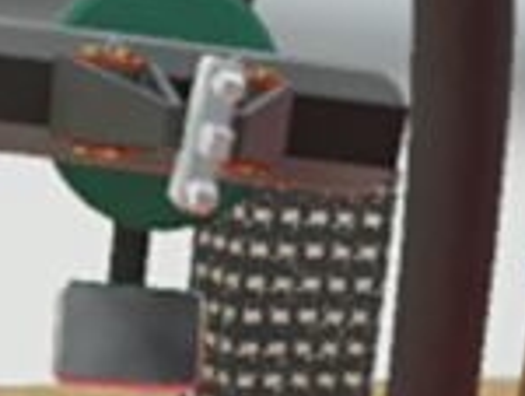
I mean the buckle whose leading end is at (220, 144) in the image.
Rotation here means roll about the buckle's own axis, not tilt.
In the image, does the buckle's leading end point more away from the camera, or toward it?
toward
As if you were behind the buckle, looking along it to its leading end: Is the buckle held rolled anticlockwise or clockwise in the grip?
anticlockwise
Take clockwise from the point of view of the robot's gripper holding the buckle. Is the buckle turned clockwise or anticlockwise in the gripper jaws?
anticlockwise
